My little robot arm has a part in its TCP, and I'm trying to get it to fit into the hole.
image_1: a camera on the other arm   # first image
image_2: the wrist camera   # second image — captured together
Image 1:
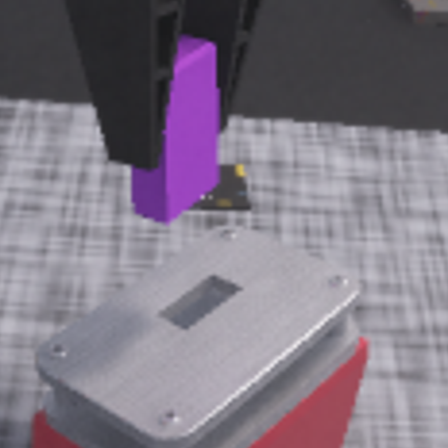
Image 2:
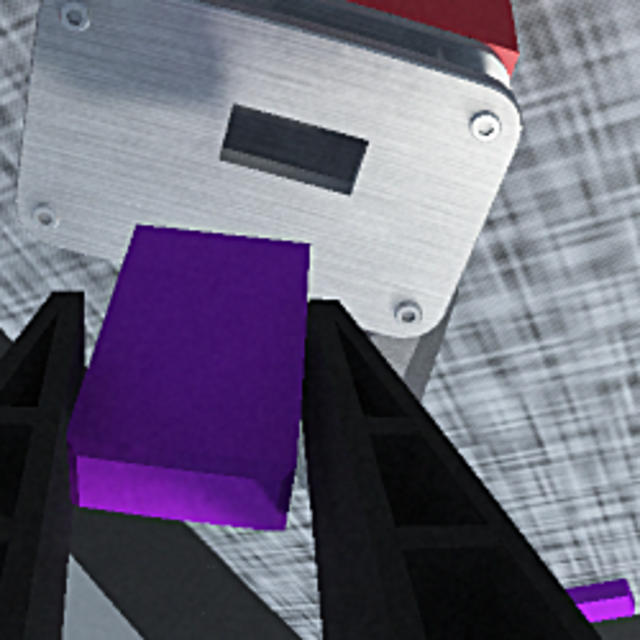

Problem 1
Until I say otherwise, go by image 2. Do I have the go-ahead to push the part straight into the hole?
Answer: Not yet. Tilt the part's tail end 2.2 degrees to the left, pivoting on its leading end. Roll it 8.9 degrees clockwise, as seen from its tail end. Shift the part 5.5 mm to the right. Then guide it straight in.
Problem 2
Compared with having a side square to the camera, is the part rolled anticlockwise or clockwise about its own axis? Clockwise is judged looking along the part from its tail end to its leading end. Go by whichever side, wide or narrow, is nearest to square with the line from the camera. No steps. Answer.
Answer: Anticlockwise
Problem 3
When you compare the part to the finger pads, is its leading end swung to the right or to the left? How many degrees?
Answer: 8.0 degrees right
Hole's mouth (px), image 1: (199, 301)
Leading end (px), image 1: (176, 202)
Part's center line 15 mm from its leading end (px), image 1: (174, 138)
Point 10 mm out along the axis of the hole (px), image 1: (197, 265)
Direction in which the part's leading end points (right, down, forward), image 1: [0.03, 0.90, 0.44]
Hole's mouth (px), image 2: (292, 150)
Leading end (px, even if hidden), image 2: (221, 260)
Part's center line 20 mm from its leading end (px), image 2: (197, 384)
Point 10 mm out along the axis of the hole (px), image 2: (286, 185)
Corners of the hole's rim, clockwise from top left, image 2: (232, 102), (369, 140), (350, 196), (218, 160)
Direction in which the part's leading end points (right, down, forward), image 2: [0.12, -0.59, 0.80]
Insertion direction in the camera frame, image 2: [0.15, -0.57, 0.81]
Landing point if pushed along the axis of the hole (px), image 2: (252, 142)
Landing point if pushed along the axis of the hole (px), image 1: (184, 314)
